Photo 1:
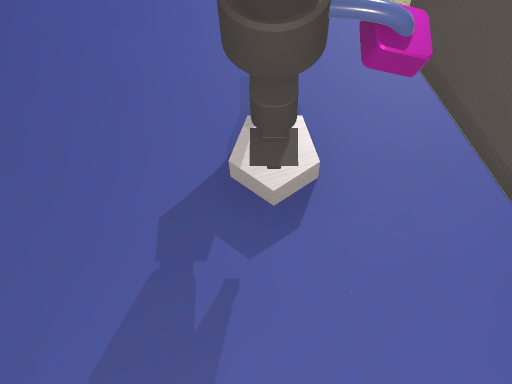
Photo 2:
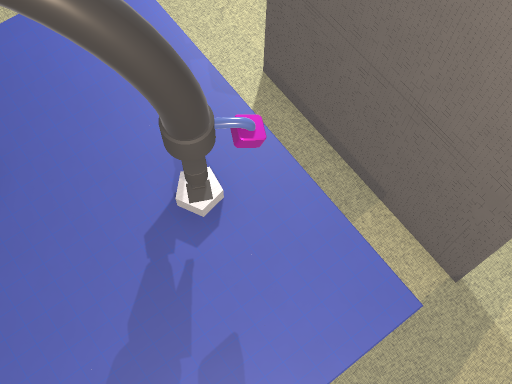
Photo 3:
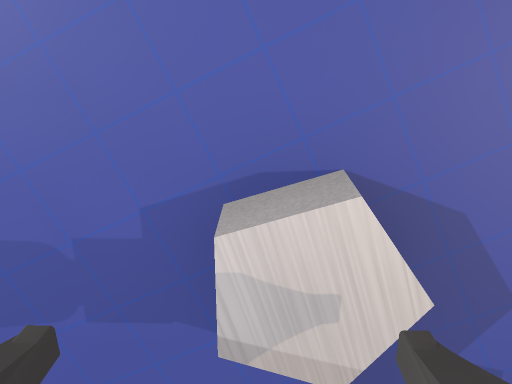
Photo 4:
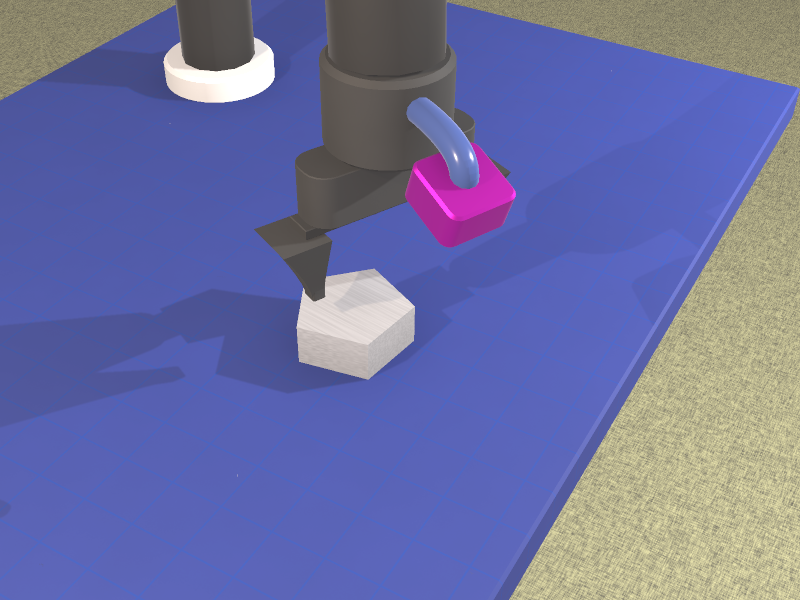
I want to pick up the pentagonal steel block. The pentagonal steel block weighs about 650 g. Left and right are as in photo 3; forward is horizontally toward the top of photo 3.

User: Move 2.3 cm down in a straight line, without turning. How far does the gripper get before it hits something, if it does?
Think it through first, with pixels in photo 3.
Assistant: Path of the gripper's tip: [225, 342] to [232, 292]
Height above the table: 4.4 cm to 2.1 cm
After 1.8 cm, a finger hits the pentagonal steel block at [379, 315].
Answer: About 1.8 cm
